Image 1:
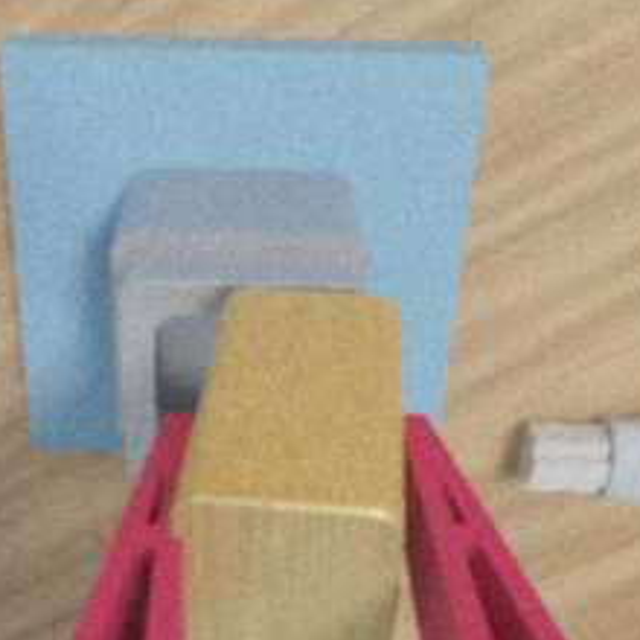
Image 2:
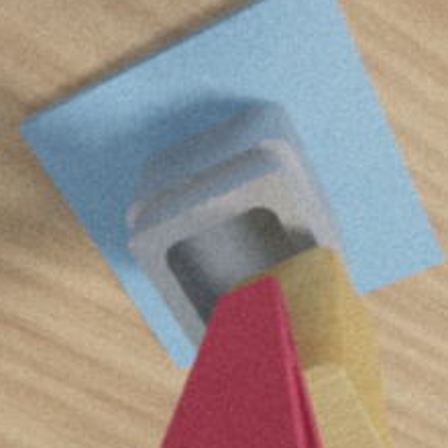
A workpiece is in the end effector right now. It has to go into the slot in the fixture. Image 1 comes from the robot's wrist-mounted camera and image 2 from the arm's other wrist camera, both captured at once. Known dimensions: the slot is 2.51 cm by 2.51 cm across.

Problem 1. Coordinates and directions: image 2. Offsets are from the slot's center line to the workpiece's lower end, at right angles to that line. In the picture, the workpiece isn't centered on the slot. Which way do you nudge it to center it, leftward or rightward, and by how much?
Leftward, 12.0 mm
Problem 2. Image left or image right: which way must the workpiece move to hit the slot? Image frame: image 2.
Image left
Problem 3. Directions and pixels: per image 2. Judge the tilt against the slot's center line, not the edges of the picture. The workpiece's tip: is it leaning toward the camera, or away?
away
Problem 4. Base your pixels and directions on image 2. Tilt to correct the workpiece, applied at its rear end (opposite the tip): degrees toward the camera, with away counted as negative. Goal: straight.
-5.5°
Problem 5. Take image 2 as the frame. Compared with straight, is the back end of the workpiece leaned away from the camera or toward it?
Toward the camera
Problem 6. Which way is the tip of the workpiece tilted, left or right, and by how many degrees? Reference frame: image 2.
Right, 4.6 degrees
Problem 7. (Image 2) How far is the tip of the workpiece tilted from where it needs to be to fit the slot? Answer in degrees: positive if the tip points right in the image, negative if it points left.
+4.6°
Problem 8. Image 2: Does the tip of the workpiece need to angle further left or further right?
Further left
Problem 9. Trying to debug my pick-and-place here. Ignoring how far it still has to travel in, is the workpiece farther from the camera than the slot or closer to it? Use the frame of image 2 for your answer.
Farther
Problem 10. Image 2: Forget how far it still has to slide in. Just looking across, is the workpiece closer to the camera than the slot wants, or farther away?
farther away
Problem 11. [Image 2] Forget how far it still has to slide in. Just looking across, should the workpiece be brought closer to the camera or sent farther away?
closer
